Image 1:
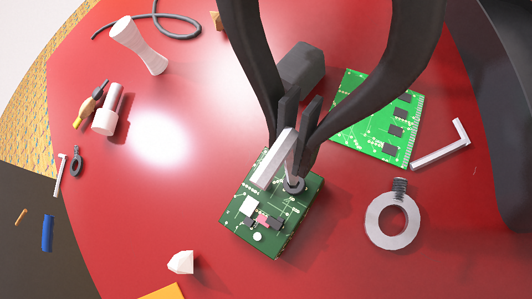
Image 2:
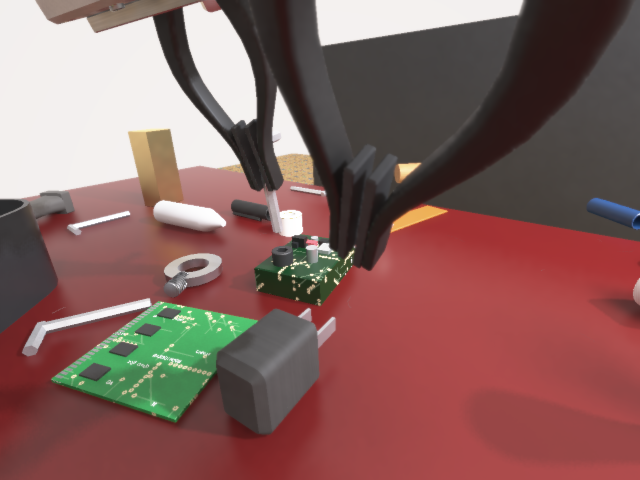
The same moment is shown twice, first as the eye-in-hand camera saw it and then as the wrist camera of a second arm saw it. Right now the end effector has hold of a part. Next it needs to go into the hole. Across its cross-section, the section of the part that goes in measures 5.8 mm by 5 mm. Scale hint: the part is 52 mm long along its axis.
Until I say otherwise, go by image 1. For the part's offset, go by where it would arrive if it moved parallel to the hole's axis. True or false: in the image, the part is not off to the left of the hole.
True

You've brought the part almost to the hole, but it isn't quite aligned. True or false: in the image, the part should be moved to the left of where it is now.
True

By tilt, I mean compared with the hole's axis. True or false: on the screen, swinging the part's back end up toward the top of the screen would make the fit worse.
True

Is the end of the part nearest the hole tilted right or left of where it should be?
left

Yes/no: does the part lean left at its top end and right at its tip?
no

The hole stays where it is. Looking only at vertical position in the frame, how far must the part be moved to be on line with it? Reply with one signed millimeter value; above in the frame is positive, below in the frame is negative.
+1.0 mm

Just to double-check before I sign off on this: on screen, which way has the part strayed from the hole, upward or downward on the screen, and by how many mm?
Downward, 1.0 mm

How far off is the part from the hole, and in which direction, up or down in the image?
1.0 mm down
